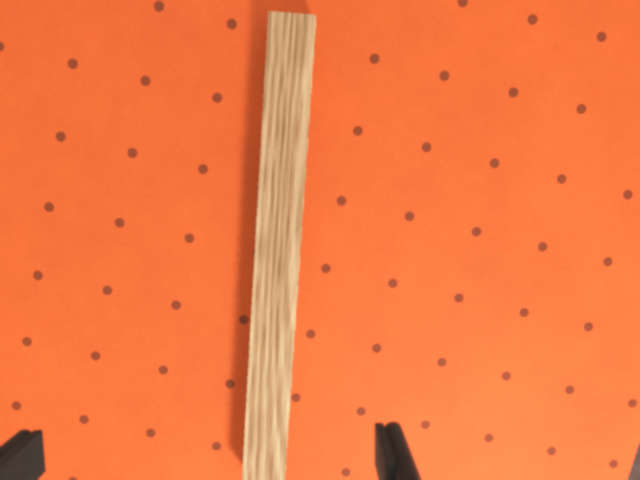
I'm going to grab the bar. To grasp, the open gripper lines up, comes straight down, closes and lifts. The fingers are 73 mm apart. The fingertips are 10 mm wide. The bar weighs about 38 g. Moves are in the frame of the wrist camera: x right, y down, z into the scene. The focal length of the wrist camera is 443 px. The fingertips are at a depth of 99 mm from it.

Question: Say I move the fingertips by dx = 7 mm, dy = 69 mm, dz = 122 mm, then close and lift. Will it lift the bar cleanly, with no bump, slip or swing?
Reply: Yes.
